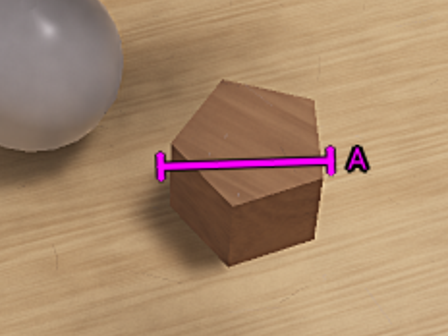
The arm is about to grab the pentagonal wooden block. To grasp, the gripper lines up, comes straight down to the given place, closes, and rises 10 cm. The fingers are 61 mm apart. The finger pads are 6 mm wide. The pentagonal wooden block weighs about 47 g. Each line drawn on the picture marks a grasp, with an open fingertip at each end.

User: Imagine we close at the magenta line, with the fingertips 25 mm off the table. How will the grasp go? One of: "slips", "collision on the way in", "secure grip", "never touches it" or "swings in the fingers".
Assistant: secure grip
